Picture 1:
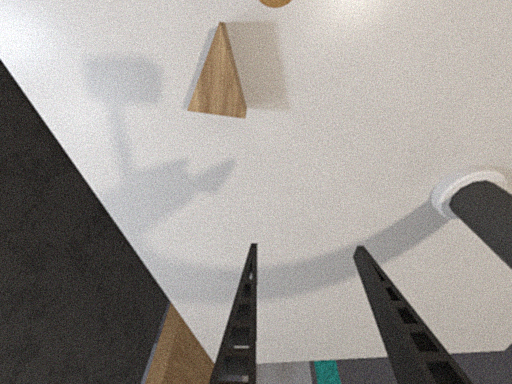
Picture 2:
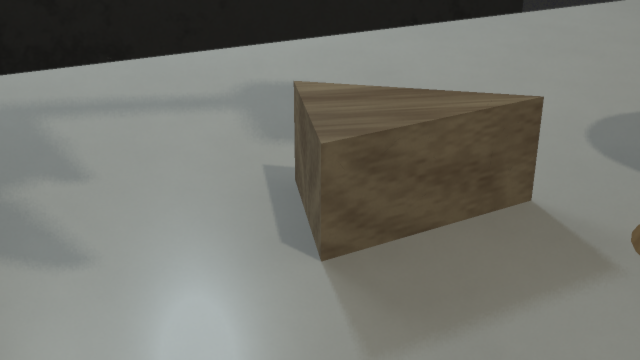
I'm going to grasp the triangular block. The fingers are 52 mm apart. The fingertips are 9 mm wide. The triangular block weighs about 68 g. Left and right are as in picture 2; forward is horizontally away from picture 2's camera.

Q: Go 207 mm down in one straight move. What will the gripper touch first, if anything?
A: Nothing
